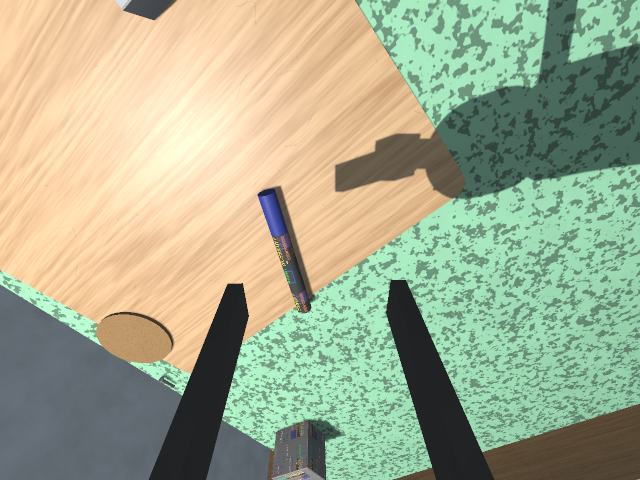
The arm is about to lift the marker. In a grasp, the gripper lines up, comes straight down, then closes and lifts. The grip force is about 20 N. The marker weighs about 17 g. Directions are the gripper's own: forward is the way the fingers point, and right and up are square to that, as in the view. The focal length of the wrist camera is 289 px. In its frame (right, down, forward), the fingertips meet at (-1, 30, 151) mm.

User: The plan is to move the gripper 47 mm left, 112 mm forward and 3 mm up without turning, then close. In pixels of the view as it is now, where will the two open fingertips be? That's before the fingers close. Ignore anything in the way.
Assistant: (216, 207) and (303, 206)

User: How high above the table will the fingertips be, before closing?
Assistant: 20 mm

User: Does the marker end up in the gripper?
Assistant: No
